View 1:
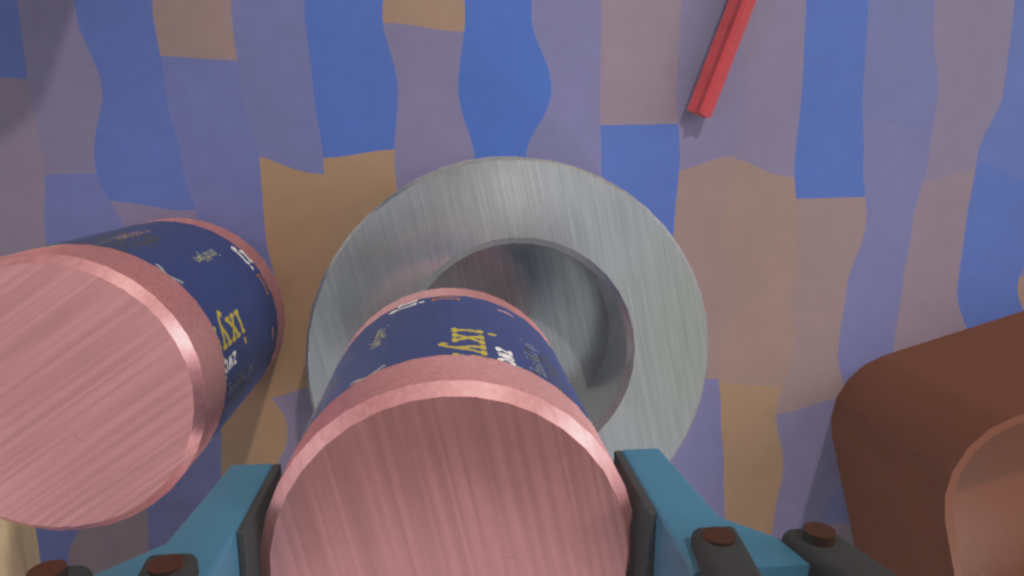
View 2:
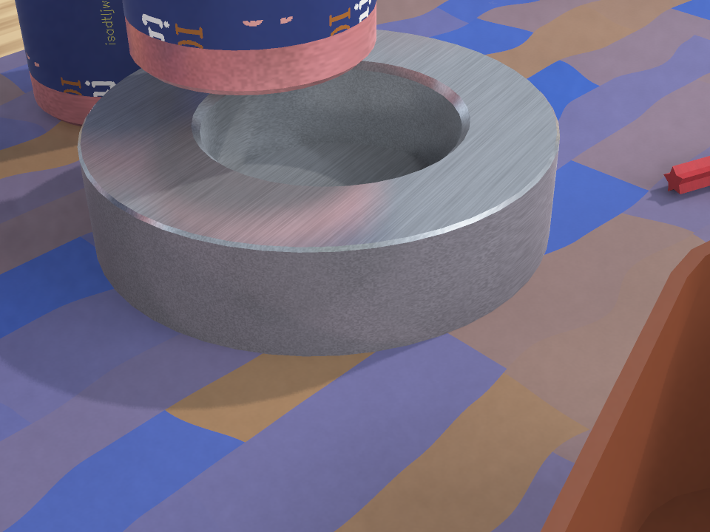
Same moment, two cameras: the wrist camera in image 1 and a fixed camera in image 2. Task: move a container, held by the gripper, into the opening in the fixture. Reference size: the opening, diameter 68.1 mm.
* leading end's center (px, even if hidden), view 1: (450, 397)
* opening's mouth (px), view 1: (518, 355)
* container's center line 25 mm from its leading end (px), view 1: (450, 432)
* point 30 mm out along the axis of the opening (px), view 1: (530, 388)
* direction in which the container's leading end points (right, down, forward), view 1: [-0.09, -0.19, 0.98]
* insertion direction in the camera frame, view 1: [-0.09, -0.19, 0.98]
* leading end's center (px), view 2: (254, 45)
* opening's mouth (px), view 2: (330, 116)
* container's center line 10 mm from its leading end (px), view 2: (251, 8)
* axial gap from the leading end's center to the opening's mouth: 15.7 mm
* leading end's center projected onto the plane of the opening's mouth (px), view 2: (258, 100)
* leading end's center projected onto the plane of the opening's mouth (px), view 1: (449, 379)
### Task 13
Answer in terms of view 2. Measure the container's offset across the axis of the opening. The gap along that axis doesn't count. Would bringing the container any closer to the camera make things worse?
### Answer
No
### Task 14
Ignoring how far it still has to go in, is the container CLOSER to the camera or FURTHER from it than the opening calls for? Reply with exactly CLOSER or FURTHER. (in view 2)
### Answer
FURTHER
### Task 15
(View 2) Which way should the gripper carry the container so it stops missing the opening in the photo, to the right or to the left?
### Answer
It should carry it to the right.
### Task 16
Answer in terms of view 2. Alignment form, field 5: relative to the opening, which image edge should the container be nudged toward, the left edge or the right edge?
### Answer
Right edge
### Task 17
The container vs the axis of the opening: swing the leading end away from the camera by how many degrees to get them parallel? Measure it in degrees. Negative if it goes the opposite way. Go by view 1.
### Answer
0
